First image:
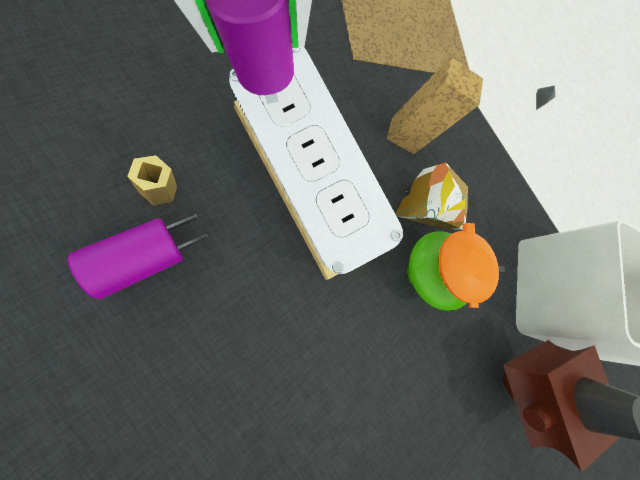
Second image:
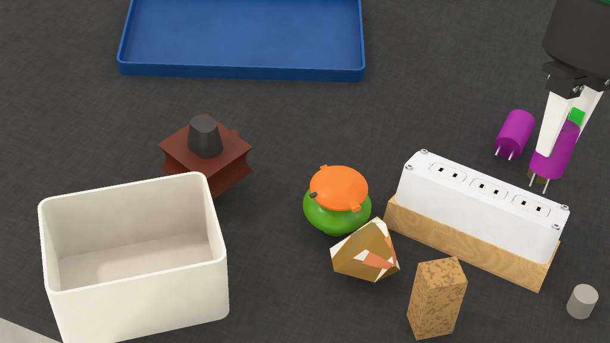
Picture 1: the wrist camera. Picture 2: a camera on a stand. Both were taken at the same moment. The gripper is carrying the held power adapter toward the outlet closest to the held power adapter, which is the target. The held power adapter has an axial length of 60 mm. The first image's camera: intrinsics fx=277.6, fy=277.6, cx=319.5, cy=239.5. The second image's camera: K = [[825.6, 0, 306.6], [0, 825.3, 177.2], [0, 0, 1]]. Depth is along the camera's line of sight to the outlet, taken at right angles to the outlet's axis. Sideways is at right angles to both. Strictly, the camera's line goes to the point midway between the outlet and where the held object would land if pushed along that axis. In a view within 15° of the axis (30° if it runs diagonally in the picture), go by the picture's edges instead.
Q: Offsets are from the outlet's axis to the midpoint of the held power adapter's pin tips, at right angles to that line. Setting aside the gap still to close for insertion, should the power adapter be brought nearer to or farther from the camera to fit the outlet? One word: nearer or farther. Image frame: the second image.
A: nearer

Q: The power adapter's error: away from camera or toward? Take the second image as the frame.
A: Away from the camera.

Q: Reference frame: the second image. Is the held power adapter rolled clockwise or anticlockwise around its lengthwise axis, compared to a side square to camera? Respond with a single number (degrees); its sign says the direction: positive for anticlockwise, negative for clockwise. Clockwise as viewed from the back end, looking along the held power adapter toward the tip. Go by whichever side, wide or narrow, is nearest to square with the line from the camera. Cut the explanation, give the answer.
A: -20

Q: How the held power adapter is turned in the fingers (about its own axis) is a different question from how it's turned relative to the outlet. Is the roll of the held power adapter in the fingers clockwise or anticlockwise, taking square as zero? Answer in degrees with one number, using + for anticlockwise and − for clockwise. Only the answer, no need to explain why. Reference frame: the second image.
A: 6

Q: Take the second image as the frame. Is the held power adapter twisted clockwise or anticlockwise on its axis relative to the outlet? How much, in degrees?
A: 17 deg clockwise

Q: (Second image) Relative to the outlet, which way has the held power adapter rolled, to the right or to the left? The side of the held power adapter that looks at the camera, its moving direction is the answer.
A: Left
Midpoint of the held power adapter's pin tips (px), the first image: [270, 90]
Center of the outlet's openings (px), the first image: [283, 98]
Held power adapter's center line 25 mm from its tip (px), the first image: [262, 58]
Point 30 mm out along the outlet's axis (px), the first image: [277, 63]
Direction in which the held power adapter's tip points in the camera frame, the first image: [-0.04, 0.05, 1.00]
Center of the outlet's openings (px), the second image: [531, 205]
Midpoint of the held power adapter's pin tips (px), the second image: [538, 189]
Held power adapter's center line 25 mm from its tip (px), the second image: [548, 162]
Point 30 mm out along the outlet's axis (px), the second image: [543, 174]
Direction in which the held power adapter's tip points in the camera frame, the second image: [-0.20, 0.86, 0.48]
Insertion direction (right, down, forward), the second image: [-0.20, 0.86, 0.48]
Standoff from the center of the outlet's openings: 13.1 mm
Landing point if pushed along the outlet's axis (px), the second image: [532, 202]
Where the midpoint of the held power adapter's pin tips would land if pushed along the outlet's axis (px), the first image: [273, 103]

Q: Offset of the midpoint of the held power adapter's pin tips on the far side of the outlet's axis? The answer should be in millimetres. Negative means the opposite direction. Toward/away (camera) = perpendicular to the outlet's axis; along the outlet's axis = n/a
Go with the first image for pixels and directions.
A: -2.0
